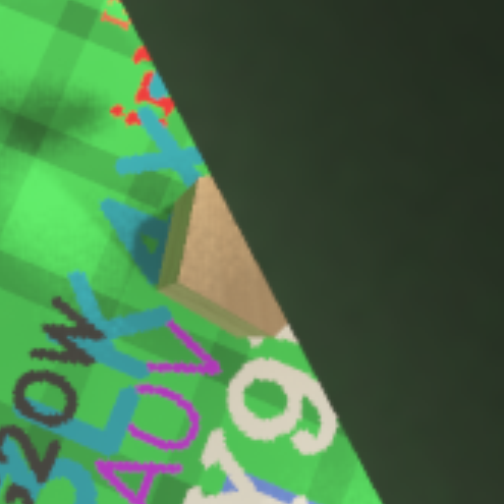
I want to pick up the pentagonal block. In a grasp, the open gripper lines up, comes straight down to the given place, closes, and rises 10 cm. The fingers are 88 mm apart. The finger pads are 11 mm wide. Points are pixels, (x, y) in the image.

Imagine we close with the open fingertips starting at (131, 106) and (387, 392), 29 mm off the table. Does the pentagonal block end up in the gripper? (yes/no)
yes
